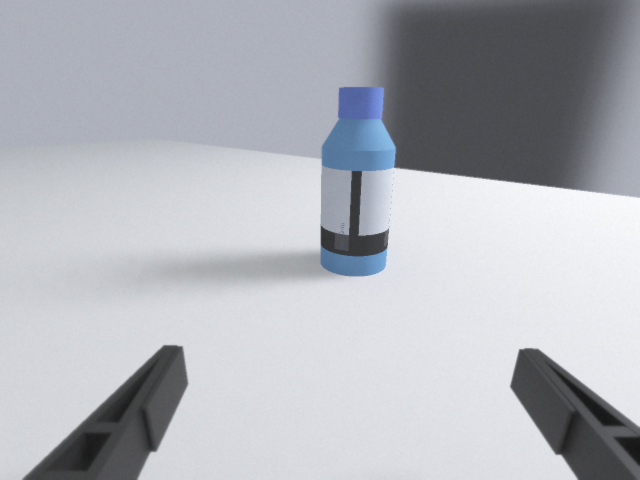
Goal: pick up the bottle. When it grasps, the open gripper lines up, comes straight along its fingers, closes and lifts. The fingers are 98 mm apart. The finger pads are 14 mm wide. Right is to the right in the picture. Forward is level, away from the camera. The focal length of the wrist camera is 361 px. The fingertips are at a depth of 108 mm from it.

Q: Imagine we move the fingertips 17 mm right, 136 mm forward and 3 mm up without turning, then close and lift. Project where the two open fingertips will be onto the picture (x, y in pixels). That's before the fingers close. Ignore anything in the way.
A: (284, 219) and (435, 221)

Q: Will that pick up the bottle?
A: No

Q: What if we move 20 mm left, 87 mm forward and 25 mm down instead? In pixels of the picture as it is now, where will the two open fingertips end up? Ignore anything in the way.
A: (209, 295) and (388, 296)
